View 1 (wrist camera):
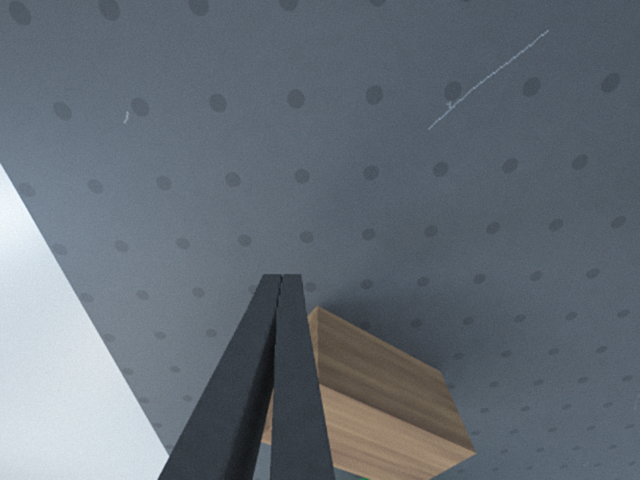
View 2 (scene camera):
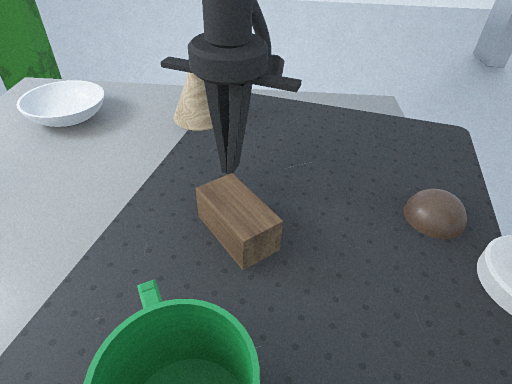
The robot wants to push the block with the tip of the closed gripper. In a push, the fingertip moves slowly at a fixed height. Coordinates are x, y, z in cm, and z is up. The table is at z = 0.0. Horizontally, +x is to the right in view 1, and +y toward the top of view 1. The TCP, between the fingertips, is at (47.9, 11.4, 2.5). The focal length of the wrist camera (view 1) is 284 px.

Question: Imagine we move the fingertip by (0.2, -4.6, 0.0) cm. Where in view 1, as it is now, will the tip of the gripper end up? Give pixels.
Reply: (295, 384)

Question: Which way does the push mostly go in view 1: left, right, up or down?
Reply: down

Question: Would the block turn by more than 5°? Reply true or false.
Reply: true

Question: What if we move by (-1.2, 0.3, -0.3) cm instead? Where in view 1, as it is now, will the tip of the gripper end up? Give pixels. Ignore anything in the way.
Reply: (251, 288)

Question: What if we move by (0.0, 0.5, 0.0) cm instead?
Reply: (282, 287)

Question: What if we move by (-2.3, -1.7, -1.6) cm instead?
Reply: (235, 307)

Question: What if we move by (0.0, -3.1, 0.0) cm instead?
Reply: (288, 361)

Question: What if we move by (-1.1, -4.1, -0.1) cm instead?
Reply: (263, 375)
